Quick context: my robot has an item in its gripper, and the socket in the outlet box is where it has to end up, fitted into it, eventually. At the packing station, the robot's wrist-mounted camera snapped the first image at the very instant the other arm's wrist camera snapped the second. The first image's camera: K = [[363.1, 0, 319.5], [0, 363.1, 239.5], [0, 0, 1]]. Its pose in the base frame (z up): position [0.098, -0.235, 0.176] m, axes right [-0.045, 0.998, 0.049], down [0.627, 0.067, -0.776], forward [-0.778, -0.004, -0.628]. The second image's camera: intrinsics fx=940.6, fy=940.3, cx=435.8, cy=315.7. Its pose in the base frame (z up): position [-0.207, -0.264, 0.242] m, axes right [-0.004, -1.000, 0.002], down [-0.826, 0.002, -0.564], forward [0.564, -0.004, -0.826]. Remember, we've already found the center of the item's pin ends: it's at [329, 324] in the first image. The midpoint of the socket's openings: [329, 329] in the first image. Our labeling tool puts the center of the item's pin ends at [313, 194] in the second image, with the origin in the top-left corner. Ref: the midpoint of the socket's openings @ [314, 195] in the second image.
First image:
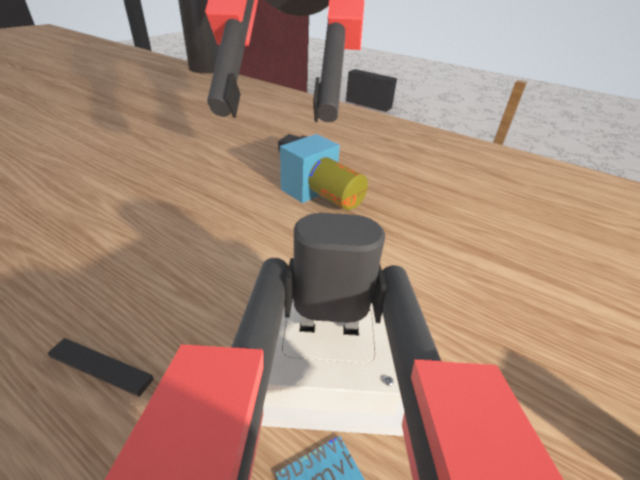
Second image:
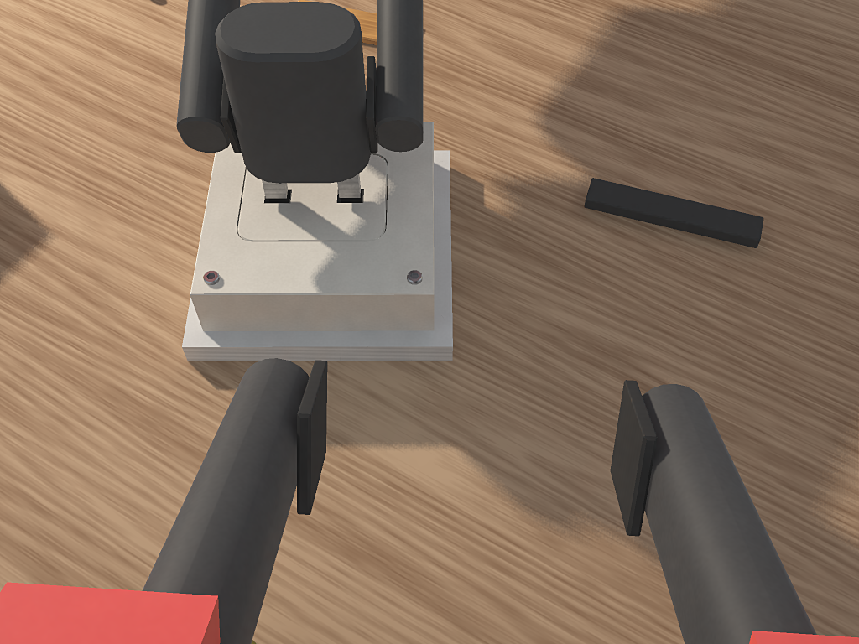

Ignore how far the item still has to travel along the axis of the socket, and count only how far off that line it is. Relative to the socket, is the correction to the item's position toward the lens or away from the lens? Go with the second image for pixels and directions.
Away from the lens
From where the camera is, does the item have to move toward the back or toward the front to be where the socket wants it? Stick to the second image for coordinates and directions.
back
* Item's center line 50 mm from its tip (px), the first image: [337, 249]
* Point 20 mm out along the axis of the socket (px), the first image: [332, 302]
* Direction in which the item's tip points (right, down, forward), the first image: [-0.05, 0.77, 0.64]
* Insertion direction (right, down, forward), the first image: [-0.05, 0.78, 0.63]
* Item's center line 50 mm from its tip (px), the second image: [293, 62]
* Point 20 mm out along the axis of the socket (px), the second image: [307, 149]
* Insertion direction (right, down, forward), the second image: [0.00, 0.56, 0.83]
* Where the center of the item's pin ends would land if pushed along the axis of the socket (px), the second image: [314, 199]
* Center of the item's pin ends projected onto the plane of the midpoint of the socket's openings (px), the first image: [329, 327]
